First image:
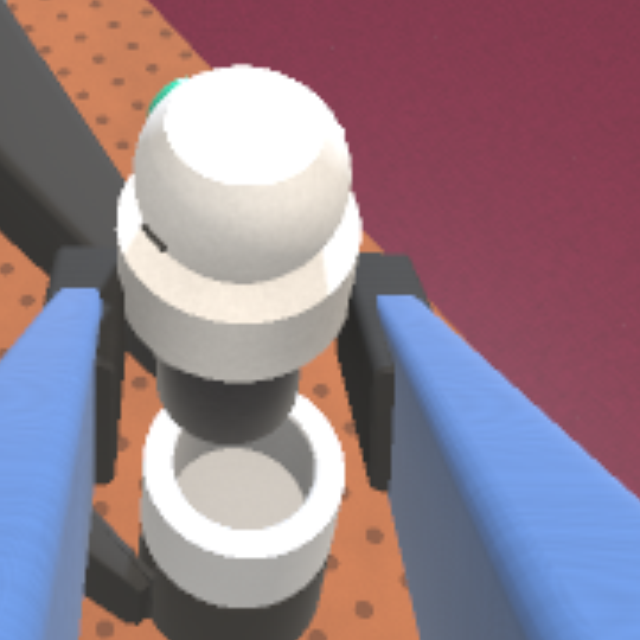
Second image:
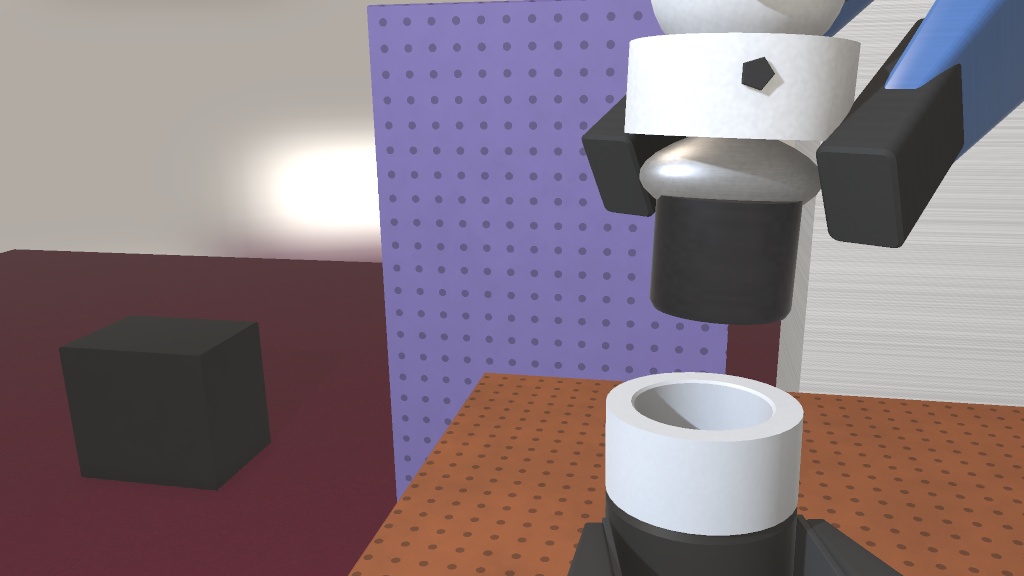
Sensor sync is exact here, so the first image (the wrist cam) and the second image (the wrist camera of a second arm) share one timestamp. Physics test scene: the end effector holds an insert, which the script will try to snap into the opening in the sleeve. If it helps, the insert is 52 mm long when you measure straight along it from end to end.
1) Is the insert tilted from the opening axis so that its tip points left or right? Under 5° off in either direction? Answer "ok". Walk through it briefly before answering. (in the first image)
Tip at [226, 383]
50 mm back along its center line: [244, 135]
If it were straight, that would be at [255, 121]
The difference has a component of 9.1 px left
At about 9.0 px/mm, that's 9.1 / 9.0 = 1.0 mm
Its tail end leans asin(1.0 / 50) = 1° that way, so its tip points right
Answer: ok
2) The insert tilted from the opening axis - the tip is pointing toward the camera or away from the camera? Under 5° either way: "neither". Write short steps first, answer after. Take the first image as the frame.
If it were straight, the insert would be seen about 35° from end-on
It's seen about 32° from end-on
Its tail end leans 35 - 32 = 3° toward the camera, so its tip points away from the camera
Answer: neither
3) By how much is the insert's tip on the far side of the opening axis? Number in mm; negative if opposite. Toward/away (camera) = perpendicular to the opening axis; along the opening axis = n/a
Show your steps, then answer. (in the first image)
The first image: tip at [226, 383], opening at [244, 461]
The second image: tip at [718, 308], opening at [702, 402]
Let g be the gap along the axis, d the offset away from the first image's camera, and s the offset to the right in the first image
s ≈ -3.6 mm
In the first image it looks 9.5 mm out along the axis: 0.53 g + 0.85 d + 0.01 s = 9.5
In the second image it looks 13.2 mm out along the axis: 0.94 g - 0.28 d + 0.21 s = 13.2
Solving: g = 15.3 mm, d = 1.7 mm
Answer: 1.7
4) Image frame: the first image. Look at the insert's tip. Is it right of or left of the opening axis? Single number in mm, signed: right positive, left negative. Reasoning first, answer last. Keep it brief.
Tip at [226, 383], opening at [244, 461]
Gap along the axis ≈ 15.4 mm
Pushed straight in, it lands at [220, 447]
Its miss has a component of 25.6 px left
Scale that way ≈ 7.11 px/mm
Offset = 25.6 / 7.11 = 3.6 mm
Answer: -3.6
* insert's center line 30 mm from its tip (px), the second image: [737, 86]
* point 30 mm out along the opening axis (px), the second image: [709, 200]
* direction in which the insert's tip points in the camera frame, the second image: [-0.03, 0.98, 0.21]
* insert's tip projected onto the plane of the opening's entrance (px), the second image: [714, 412]
